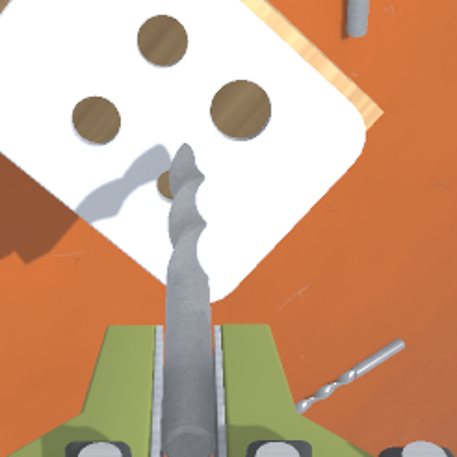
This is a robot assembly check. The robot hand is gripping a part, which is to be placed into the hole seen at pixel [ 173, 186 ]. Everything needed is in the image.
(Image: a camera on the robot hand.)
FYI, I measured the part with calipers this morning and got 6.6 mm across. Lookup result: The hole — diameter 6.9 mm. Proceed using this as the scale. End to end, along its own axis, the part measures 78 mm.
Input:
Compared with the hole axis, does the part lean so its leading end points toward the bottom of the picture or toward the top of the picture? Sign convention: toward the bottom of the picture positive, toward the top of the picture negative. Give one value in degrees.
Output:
-13
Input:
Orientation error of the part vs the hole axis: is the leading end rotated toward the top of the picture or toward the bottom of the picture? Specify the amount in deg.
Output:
13 degrees up
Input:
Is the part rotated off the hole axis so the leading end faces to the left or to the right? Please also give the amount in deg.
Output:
1 degree left
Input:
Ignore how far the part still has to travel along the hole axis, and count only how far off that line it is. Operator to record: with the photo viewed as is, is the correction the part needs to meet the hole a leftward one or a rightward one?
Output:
Leftward
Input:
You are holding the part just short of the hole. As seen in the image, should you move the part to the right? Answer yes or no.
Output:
No
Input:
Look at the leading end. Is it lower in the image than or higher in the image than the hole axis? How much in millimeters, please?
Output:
7.3 mm higher
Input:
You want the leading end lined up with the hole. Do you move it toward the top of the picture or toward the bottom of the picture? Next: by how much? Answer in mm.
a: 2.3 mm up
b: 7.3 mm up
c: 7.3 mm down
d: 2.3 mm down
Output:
c
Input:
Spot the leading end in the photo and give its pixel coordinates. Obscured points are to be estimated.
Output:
(187, 158)
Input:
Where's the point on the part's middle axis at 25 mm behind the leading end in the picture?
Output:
(187, 227)
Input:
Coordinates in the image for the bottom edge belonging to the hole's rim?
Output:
(173, 203)
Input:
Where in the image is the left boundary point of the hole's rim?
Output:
(156, 186)
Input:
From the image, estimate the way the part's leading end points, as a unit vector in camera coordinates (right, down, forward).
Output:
[0.01, -0.57, 0.82]
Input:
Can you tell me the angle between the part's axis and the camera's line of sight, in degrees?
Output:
27
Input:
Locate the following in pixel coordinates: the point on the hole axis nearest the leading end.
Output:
(172, 196)
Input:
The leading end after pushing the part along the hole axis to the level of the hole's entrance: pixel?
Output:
(187, 150)
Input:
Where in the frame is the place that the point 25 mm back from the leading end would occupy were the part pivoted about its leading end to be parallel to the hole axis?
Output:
(186, 195)
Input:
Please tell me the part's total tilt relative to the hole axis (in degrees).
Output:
13
